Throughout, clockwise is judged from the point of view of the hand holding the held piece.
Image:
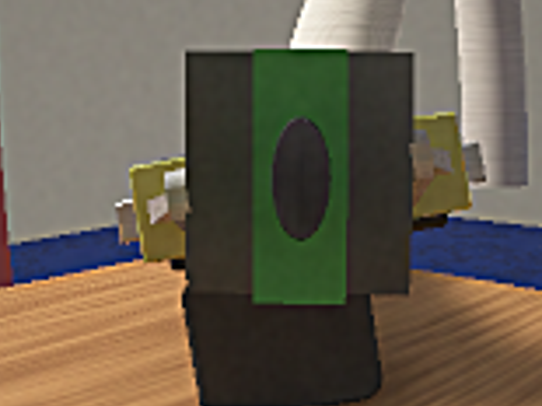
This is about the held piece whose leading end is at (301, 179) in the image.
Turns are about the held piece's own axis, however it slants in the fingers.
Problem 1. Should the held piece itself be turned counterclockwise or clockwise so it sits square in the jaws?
clockwise

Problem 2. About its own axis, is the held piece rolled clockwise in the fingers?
no
